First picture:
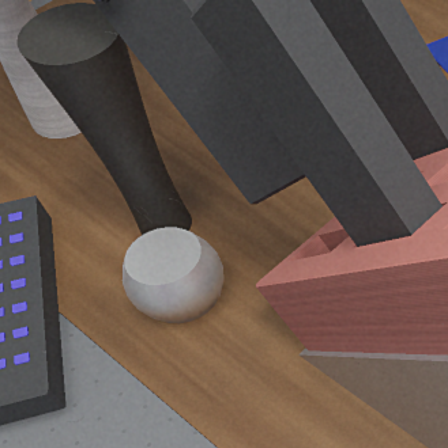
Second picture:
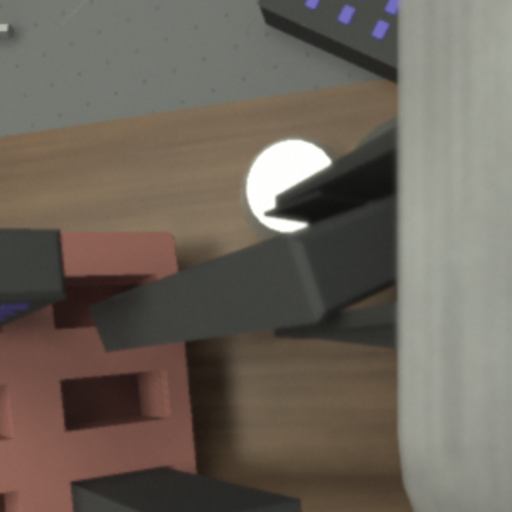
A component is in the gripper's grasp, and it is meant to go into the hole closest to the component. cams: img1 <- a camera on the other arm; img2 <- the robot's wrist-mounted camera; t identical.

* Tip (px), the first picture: [291, 182]
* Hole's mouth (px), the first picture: [323, 243]
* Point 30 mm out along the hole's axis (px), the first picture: [267, 168]
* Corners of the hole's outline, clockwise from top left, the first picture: [287, 261], [318, 235], [363, 223], [329, 252]
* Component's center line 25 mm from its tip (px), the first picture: [242, 116]
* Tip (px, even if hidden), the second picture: [145, 309]
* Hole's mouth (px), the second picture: [107, 300]
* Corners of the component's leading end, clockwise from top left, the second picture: [91, 310], [182, 274], [195, 309], [106, 346]
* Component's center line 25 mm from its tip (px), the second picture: [182, 299]
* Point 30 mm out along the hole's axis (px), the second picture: [143, 287]
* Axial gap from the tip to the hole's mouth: 21.7 mm
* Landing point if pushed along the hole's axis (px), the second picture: [119, 317]
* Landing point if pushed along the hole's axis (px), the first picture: [330, 235]

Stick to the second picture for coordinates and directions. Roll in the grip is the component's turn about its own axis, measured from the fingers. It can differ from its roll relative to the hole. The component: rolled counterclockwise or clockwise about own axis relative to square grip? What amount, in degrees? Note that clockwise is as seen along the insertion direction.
24° counterclockwise

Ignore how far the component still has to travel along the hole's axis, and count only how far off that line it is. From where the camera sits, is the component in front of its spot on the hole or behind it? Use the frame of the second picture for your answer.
behind

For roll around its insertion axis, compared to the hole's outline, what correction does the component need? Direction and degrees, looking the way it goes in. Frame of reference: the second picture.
Clockwise 18°

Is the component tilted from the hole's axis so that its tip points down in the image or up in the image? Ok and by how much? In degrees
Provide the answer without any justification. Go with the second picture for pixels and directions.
0°

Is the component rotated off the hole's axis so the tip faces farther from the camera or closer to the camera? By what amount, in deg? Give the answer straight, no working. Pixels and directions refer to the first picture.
0°
